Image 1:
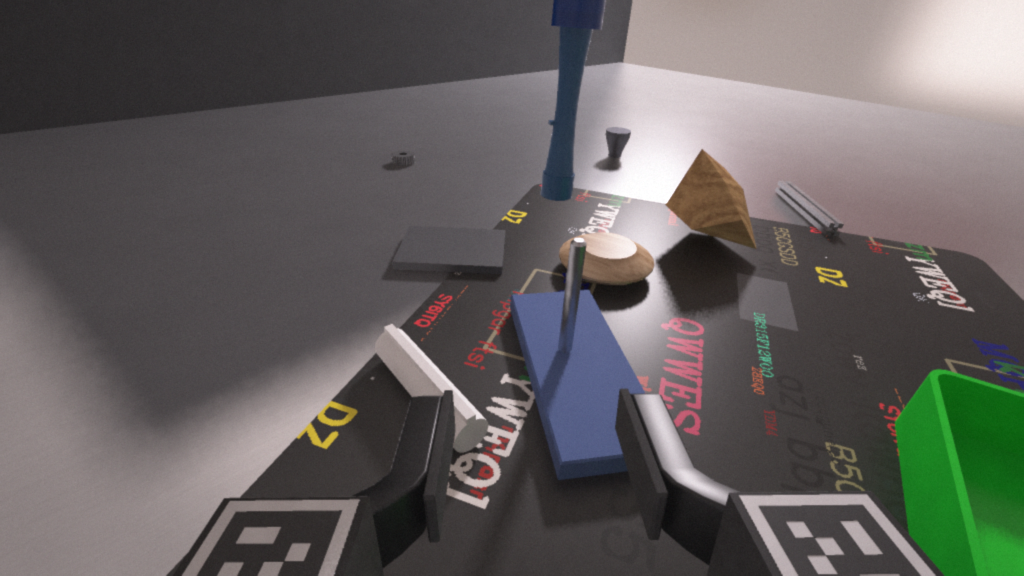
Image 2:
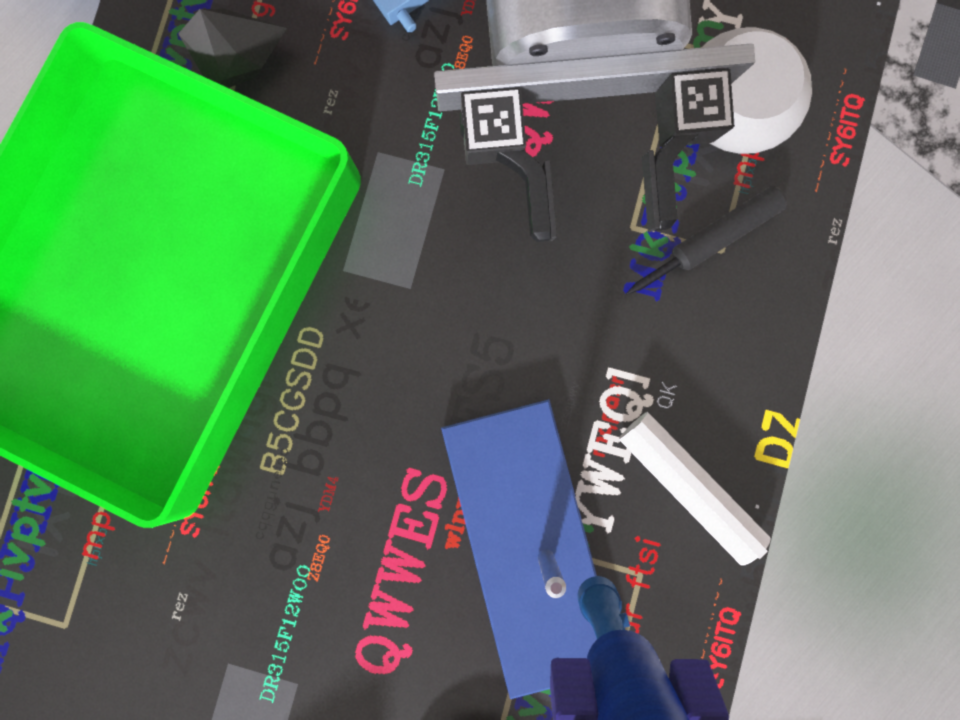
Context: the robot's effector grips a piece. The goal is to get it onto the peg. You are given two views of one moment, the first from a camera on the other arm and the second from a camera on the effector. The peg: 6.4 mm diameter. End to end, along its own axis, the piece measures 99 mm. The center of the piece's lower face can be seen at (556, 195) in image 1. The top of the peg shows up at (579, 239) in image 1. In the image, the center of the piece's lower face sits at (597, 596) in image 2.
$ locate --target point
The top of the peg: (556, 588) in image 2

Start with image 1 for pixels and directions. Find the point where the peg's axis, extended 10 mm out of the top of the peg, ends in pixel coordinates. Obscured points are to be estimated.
(582, 216)
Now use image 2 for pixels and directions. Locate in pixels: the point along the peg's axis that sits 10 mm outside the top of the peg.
(558, 595)
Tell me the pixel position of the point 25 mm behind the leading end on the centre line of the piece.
(607, 623)
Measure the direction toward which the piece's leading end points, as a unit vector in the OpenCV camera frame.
[0.05, 0.03, 1.00]
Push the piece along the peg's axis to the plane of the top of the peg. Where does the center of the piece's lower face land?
(590, 583)
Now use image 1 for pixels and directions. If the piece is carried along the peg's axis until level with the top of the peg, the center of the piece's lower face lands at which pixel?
(551, 239)
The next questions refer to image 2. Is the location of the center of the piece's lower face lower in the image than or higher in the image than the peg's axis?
Higher
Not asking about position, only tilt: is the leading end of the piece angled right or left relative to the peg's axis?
Right
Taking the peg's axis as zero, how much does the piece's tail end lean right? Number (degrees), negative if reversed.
-2
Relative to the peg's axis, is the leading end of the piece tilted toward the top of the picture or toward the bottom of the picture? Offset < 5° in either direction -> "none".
none
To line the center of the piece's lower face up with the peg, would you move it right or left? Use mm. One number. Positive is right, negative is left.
-10.5
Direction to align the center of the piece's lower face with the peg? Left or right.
Left
